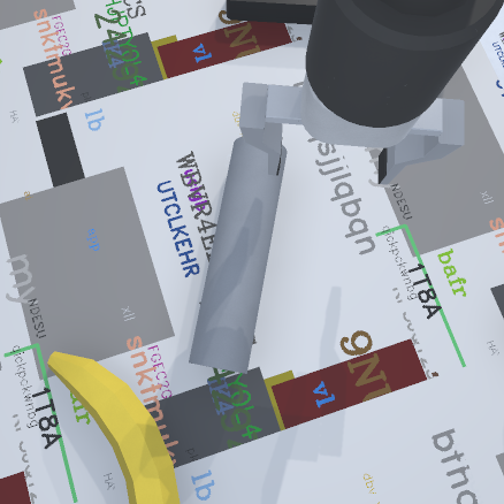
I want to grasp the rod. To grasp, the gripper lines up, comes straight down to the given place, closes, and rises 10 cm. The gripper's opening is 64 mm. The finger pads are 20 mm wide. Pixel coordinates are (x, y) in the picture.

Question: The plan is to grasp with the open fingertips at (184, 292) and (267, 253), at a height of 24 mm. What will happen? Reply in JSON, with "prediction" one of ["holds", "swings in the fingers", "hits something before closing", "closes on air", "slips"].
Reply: {"prediction": "hits something before closing"}
